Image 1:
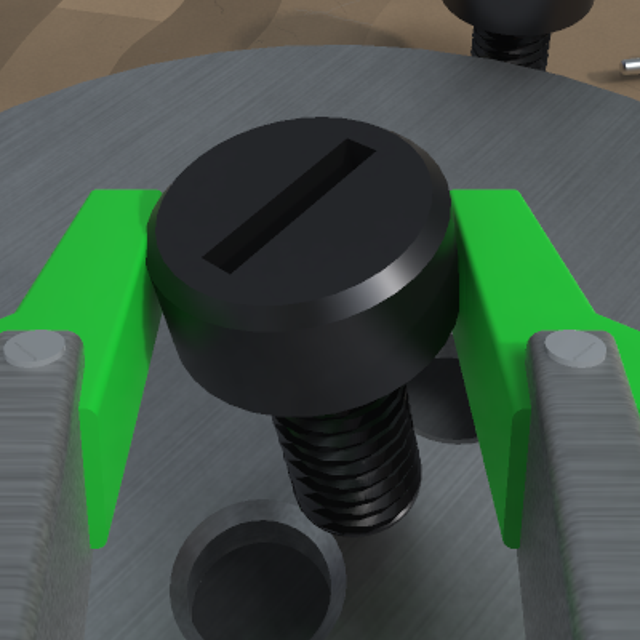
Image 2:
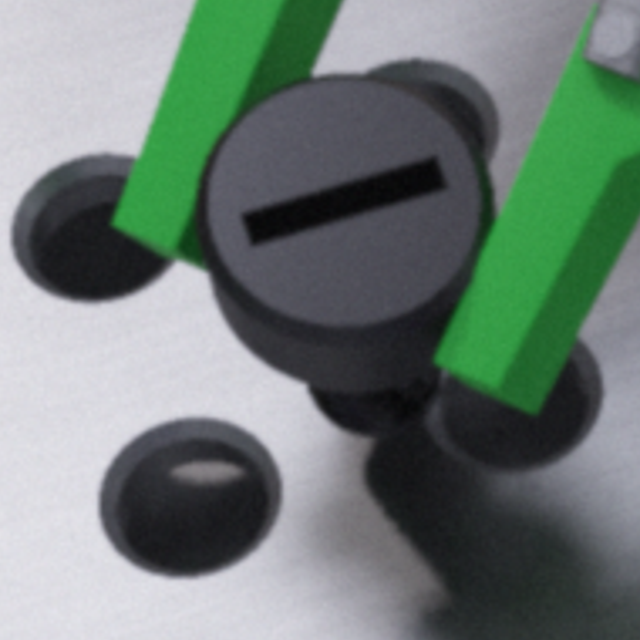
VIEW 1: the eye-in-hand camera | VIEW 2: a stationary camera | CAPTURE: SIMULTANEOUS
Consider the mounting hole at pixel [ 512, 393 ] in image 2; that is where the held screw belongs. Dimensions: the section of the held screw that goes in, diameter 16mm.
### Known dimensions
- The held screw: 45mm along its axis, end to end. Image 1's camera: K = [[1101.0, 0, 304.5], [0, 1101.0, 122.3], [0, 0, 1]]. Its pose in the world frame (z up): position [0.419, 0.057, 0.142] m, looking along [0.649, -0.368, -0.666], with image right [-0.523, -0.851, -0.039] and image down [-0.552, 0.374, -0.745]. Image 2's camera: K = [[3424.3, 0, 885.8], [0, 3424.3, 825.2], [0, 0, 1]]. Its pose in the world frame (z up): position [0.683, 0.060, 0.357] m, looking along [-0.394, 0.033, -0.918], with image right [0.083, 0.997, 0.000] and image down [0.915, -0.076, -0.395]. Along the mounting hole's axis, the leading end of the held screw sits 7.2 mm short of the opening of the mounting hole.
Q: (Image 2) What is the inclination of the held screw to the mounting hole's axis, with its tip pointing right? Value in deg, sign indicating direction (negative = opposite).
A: -2
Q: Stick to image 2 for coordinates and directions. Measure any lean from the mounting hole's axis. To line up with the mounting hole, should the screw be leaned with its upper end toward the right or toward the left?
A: Its upper end should be leaned toward the left.
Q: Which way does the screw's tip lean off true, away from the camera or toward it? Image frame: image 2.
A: Away
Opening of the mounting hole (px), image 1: [258, 580]
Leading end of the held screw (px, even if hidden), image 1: [358, 482]
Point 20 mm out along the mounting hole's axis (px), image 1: [245, 493]
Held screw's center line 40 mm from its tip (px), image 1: [301, 241]
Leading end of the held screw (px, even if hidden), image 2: [374, 376]
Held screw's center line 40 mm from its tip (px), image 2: [348, 223]
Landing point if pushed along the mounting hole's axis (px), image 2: [382, 408]
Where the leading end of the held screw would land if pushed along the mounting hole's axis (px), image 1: [358, 512]
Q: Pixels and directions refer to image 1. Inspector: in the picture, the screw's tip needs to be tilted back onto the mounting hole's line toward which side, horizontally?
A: Left
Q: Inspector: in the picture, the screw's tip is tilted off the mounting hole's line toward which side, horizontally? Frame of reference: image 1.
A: Right
